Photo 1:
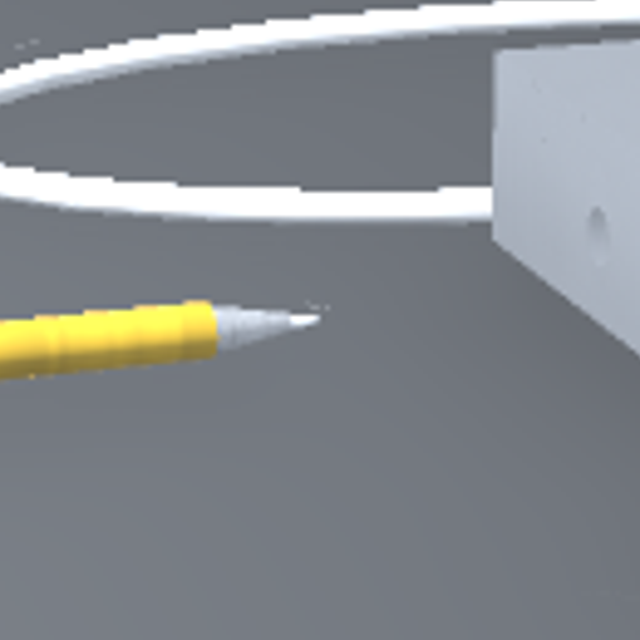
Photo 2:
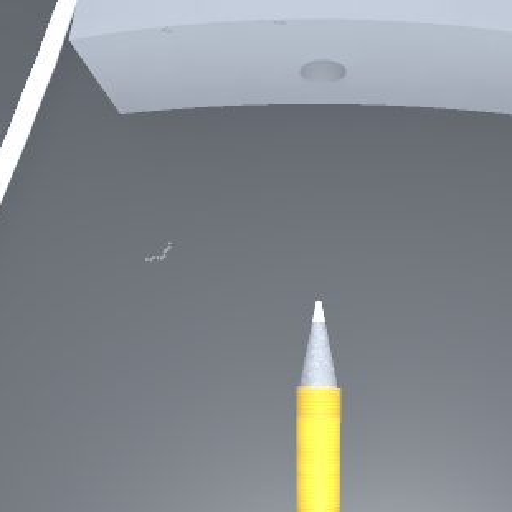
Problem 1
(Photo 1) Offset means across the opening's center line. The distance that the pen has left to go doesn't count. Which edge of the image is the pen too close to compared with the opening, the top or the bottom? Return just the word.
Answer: bottom
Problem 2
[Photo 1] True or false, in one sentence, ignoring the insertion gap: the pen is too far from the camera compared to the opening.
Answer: True, it is too far from the camera.
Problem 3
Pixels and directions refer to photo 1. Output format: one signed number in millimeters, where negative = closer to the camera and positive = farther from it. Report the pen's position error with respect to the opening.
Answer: 3
